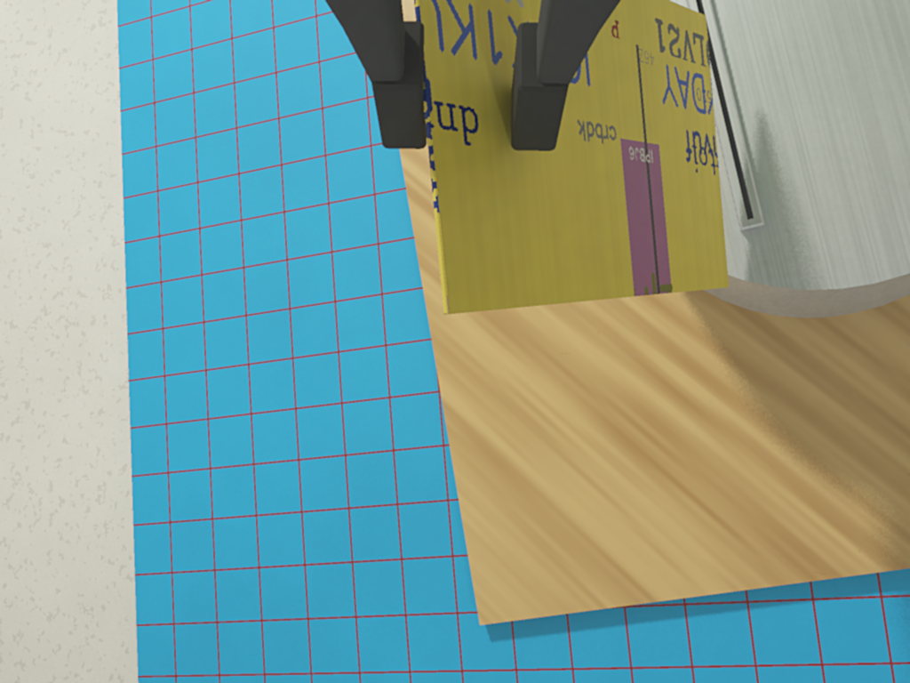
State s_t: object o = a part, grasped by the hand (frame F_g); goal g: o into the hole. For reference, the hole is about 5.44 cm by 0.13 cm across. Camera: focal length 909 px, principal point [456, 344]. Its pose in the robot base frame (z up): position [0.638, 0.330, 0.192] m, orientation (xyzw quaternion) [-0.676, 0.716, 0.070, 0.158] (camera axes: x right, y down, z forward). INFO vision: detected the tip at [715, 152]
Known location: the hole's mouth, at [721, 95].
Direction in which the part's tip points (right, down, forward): [0.65, -0.09, 0.76]
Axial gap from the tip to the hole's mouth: 7.1 mm
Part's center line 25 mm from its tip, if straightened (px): [708, 107]
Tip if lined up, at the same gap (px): [719, 82]
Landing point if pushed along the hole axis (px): [717, 163]
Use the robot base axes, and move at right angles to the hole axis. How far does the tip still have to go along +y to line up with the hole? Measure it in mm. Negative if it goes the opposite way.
-1.8
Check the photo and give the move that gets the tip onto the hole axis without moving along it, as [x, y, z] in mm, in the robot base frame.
[14.4, -1.8, 0.0]
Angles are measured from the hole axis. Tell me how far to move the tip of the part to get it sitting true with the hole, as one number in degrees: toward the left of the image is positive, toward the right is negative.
23°
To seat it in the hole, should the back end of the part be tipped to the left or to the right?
right
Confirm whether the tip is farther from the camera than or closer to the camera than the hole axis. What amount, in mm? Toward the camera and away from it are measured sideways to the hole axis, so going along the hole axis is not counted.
14.2 mm closer
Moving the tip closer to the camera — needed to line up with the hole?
No
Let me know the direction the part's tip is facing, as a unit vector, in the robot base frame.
[0.16, -0.38, -0.91]
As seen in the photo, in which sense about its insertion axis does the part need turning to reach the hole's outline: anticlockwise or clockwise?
anticlockwise
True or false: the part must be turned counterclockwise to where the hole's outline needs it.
True
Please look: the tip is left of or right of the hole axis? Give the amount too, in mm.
2.7 mm left
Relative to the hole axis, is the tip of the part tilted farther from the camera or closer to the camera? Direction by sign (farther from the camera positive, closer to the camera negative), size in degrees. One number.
9
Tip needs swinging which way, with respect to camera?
Toward the camera.
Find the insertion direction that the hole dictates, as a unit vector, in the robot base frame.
[0.00, 0.00, -1.00]
